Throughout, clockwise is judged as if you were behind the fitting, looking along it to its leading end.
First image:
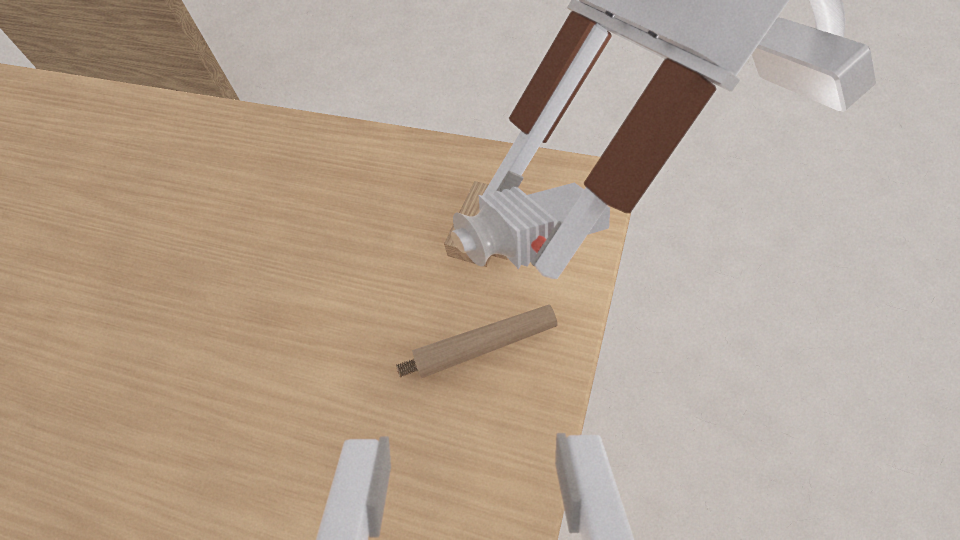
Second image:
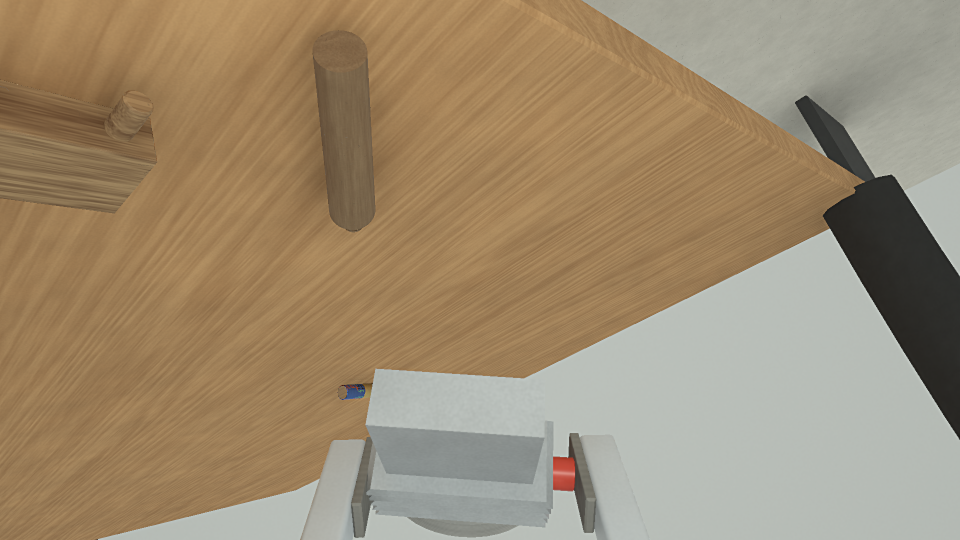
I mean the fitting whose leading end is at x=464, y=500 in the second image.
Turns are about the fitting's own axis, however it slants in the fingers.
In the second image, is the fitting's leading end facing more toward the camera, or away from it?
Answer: Away
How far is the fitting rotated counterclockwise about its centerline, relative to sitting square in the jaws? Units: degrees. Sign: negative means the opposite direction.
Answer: -5
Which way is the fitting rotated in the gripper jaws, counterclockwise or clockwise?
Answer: Clockwise
